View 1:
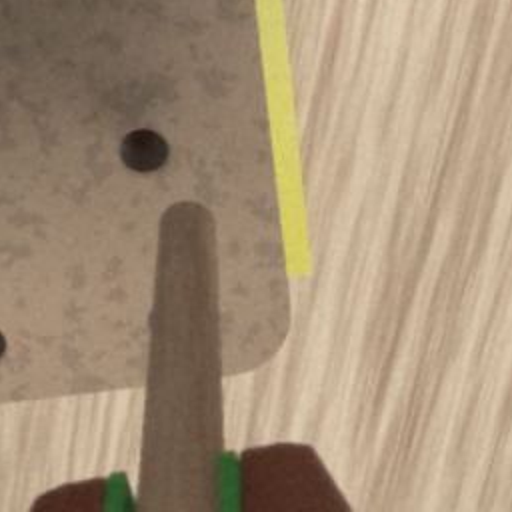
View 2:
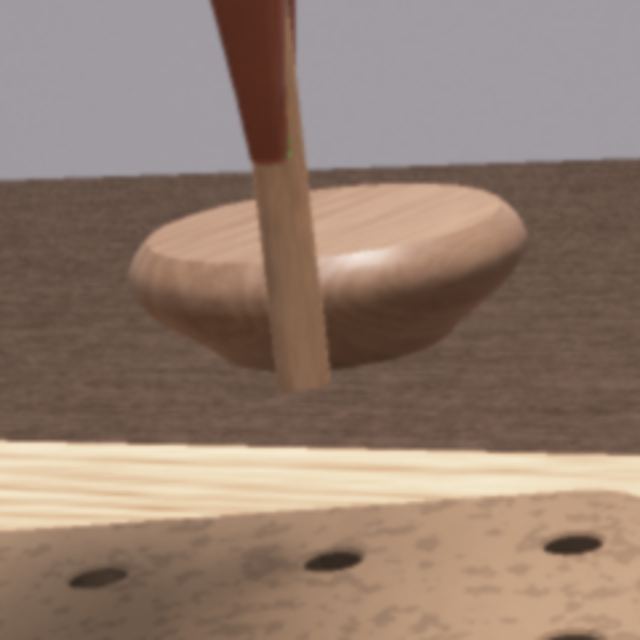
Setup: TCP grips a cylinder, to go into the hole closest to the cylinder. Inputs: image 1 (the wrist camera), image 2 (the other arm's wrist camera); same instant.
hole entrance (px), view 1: (143, 152)
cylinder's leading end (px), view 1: (187, 225)
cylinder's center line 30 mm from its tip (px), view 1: (182, 474)
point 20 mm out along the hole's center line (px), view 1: (134, 240)
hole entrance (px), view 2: (332, 559)
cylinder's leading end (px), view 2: (304, 382)
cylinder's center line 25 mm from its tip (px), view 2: (282, 194)
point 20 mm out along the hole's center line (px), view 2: (315, 408)
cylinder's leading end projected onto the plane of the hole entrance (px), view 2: (322, 540)
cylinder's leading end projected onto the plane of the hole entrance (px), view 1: (186, 133)
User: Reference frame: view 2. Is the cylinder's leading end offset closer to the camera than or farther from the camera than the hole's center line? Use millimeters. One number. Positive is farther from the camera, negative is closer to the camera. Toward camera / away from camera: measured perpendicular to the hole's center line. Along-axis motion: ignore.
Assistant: 7.2
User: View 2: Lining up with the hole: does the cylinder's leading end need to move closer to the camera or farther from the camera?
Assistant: closer
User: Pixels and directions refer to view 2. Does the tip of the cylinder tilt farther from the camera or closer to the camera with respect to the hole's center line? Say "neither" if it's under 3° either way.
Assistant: neither
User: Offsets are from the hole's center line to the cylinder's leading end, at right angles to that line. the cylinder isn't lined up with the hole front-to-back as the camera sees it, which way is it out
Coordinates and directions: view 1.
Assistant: forward, toward the camera
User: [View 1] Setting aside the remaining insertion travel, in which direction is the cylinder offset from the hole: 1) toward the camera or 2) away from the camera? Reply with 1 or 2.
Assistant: 1
